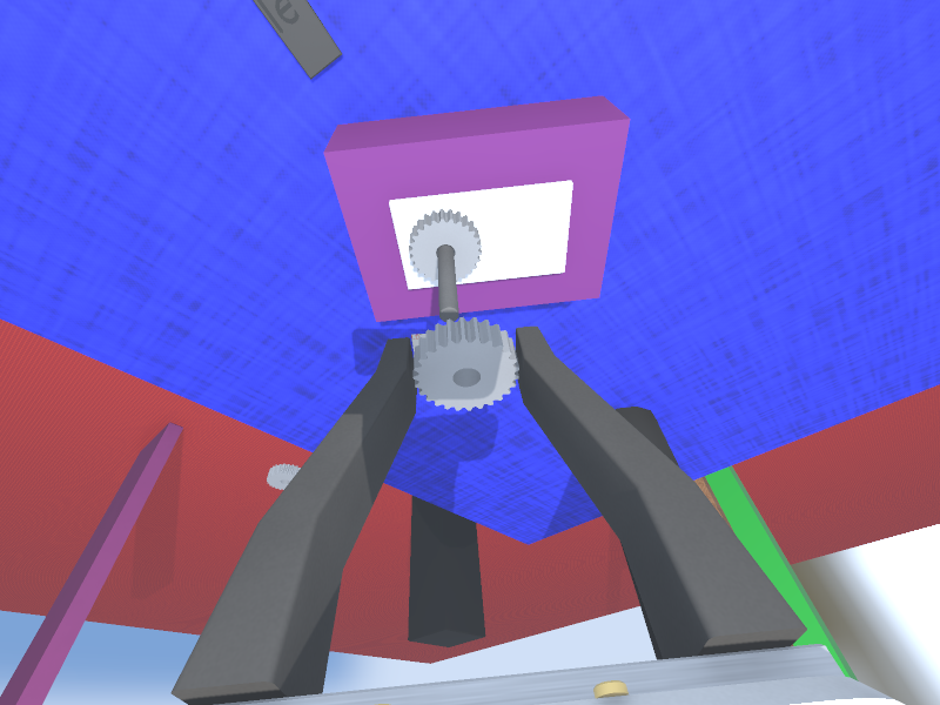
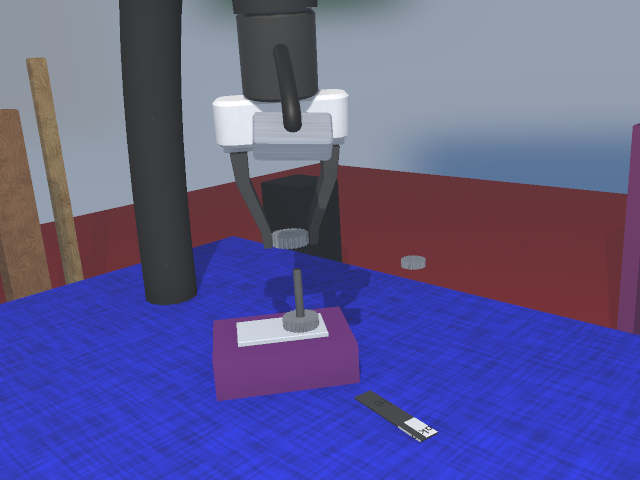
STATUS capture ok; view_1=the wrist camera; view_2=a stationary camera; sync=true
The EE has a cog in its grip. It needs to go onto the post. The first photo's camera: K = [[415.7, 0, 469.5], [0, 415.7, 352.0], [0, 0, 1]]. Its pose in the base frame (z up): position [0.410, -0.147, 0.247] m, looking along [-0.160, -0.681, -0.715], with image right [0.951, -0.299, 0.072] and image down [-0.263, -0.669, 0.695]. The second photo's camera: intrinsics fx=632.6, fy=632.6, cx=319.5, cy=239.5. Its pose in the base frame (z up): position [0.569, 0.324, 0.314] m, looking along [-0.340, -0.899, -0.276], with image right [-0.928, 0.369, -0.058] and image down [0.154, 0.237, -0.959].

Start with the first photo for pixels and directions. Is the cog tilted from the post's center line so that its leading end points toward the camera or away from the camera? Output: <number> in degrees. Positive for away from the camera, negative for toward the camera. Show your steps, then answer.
If it were straight, the cog would be seen about 45° from end-on
It's seen about 45° from end-on
Its rear end leans 45 - 45 = 0°
Answer: 0
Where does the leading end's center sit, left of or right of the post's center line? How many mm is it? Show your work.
Leading end at (464, 356), post at (449, 315)
Gap along the axis ≈ 28.7 mm
Pushed straight on, it lands at (460, 308)
Its miss has a component of 11.7 px right
Scale that way ≈ 2.37 px/mm
Offset = 11.7 / 2.37 = 4.9 mm
Answer: right, 4.9 mm
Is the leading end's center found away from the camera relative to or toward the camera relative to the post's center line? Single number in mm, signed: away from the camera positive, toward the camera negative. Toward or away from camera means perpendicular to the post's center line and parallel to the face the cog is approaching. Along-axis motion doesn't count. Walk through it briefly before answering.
The first photo: leading end at (464, 356), post at (449, 315)
The second photo: leading end at (290, 243), post at (296, 269)
Let g be the gap along the axis, d the offset away from the first photo's camera, and s the offset to the right in the first photo
s ≈ 5.0 mm
In the first photo it looks 15.1 mm out along the axis: 0.63 g + 0.78 d - 0.02 s = 15.1
In the second photo it looks 25.9 mm out along the axis: 0.95 g + 0.32 d - 0.02 s = 25.9
Solving: g = 28.6 mm, d = -3.6 mm
Answer: -3.6
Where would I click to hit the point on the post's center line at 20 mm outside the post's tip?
(451, 348)
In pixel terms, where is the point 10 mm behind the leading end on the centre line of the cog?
(466, 376)
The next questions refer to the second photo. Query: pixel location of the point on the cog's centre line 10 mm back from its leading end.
(289, 234)
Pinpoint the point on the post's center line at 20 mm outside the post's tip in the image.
(295, 250)
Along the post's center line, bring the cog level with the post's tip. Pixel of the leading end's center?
(292, 270)
